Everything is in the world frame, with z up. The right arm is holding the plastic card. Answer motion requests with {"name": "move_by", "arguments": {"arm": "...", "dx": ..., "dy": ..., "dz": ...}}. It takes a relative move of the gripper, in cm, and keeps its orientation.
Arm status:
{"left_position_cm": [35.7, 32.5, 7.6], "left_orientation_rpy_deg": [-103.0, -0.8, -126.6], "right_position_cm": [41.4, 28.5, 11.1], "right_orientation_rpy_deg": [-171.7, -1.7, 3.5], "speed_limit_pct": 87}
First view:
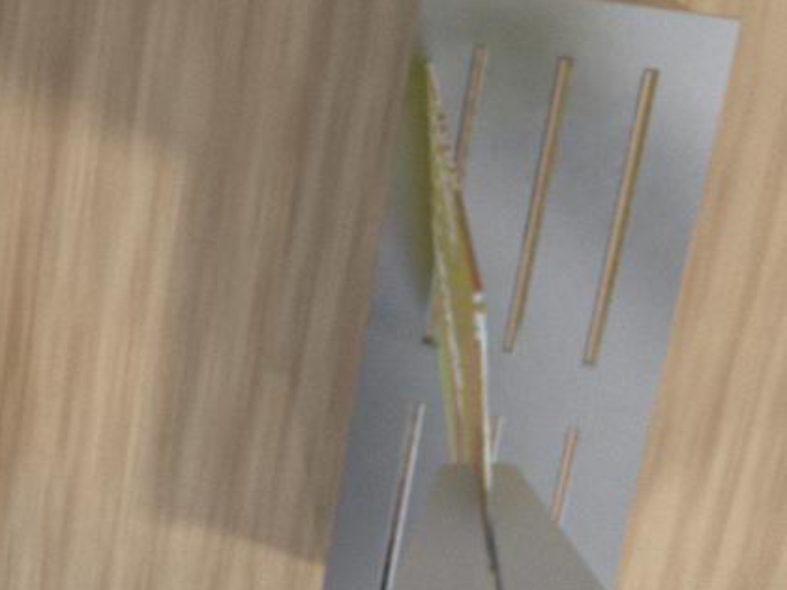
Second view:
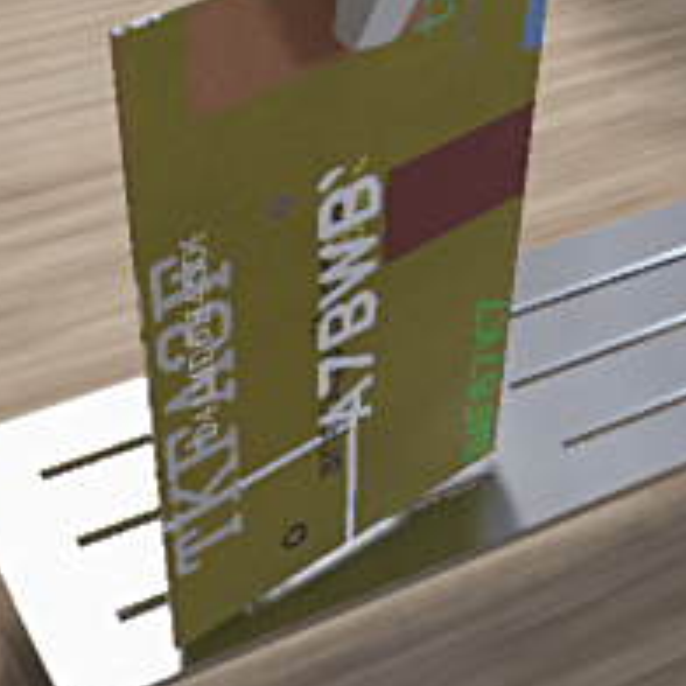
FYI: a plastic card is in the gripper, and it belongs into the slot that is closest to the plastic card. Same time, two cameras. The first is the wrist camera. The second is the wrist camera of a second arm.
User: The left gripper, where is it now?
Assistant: [35.7, 32.5, 7.6]
